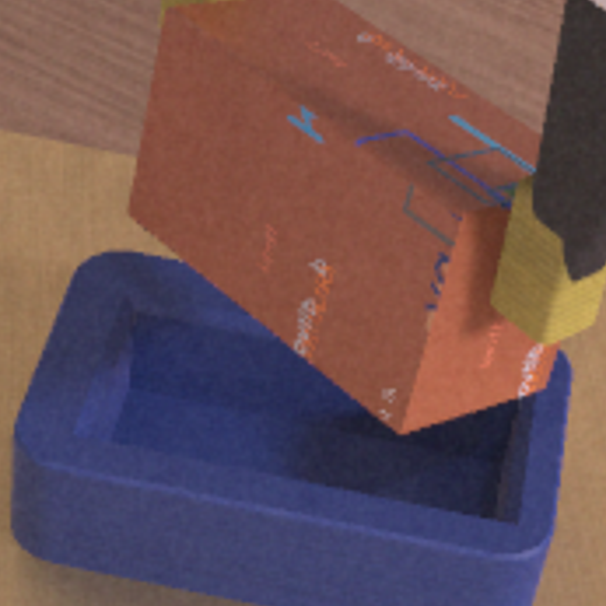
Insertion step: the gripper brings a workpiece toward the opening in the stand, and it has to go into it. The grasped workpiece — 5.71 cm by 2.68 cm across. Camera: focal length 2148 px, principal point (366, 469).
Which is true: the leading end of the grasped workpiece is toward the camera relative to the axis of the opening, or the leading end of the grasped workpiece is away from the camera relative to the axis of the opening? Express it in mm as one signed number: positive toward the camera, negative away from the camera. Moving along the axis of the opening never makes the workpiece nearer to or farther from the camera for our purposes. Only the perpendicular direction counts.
1.3

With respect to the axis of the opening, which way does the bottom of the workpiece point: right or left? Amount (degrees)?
left, 4°

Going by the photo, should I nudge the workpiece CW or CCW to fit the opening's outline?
Nudge it 42° CCW.

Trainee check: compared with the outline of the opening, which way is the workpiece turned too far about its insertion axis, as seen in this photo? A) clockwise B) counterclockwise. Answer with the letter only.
A

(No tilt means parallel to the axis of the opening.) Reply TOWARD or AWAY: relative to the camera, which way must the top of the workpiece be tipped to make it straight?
TOWARD

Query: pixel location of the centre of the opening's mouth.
(314, 403)

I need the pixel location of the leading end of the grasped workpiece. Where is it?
(330, 302)

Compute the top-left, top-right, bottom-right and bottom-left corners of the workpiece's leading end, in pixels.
(131, 218), (271, 189), (538, 390), (399, 434)

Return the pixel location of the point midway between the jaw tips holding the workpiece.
(363, 166)

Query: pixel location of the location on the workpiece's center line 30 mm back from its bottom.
(381, 102)

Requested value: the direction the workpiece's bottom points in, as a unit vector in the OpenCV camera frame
[-0.22, 0.81, 0.55]

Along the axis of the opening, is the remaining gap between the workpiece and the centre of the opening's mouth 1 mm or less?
no

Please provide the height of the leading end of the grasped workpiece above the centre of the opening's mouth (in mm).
19.9 mm

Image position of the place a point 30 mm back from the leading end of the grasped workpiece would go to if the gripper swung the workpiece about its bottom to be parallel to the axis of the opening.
(360, 121)

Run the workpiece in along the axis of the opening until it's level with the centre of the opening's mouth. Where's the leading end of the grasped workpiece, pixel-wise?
(312, 409)
